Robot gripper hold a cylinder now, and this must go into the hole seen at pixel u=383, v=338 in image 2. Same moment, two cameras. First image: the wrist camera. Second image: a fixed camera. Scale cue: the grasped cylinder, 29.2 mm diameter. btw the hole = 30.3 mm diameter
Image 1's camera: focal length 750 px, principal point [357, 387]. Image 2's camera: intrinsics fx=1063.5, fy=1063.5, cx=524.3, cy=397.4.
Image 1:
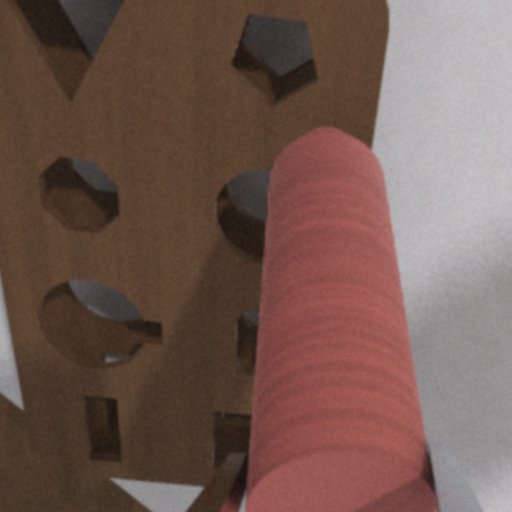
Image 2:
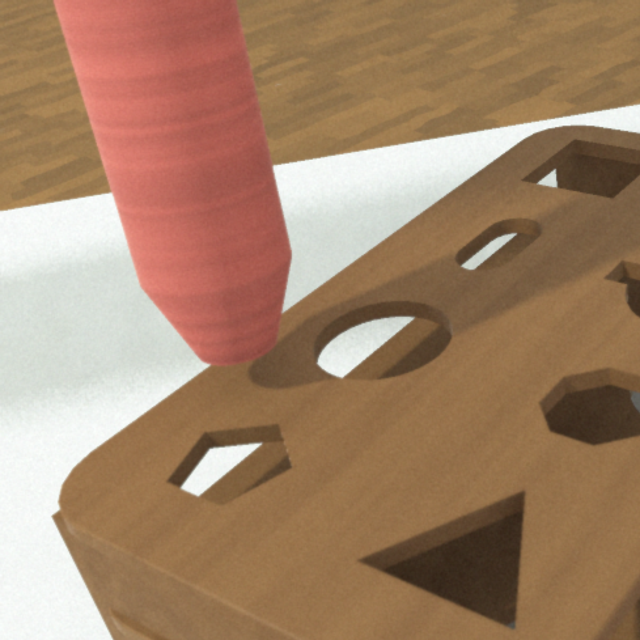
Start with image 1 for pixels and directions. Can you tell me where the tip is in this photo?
[326, 154]

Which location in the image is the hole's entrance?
[264, 219]

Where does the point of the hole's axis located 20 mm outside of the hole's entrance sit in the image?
[258, 249]

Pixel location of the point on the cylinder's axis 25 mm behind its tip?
[327, 201]

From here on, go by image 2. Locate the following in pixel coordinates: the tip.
[237, 346]

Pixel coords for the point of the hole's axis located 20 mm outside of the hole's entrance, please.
[365, 257]

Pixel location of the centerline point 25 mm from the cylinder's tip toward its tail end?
[207, 230]

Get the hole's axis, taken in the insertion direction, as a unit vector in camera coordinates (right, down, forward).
[0.10, 0.80, 0.60]

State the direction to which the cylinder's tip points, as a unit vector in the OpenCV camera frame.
[0.10, 0.86, 0.50]

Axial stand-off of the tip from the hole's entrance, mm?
8.9 mm

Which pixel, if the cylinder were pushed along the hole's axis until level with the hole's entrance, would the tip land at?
[248, 381]

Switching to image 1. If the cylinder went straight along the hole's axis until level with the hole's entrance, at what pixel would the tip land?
[327, 143]

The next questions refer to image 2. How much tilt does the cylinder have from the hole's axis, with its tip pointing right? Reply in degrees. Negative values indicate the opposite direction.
-2

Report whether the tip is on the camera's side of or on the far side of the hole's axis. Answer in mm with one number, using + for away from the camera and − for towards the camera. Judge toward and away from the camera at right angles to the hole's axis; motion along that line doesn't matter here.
-3.9

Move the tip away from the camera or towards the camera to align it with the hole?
away

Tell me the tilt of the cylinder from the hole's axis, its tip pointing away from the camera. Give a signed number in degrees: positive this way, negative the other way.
-6

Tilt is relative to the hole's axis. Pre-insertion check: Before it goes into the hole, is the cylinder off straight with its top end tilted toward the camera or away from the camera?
Its top end is tilted 6° away from the camera.
